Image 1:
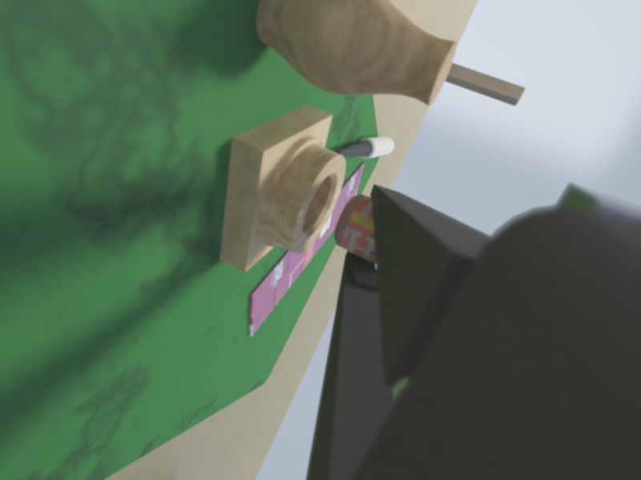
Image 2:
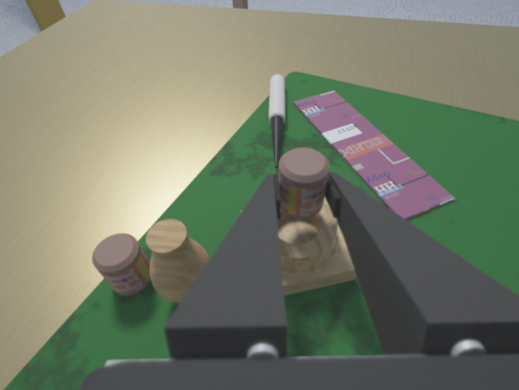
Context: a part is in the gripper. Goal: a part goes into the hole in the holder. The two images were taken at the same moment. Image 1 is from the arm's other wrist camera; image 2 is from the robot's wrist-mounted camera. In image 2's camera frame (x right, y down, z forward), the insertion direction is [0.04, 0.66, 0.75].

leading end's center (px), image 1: [344, 217]
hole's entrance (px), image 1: [320, 205]
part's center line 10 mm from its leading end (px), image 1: [369, 229]
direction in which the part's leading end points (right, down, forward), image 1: [-0.87, -0.43, 0.24]
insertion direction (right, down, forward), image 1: [-0.87, -0.43, 0.24]
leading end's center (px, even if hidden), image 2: [300, 203]
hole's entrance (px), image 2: [296, 222]
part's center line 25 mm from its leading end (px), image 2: [303, 165]
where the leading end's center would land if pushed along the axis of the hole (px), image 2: [299, 215]
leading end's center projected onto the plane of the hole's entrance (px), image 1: [323, 207]

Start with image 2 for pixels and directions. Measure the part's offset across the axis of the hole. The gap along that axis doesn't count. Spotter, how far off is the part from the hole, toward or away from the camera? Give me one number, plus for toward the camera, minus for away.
-4.4 mm

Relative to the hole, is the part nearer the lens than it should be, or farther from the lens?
Farther

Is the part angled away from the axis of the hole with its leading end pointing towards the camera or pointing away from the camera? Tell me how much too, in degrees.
0 deg

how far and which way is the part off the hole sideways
1.1 mm right

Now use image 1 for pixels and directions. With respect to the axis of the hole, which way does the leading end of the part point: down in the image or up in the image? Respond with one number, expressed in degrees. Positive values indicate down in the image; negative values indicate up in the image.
0
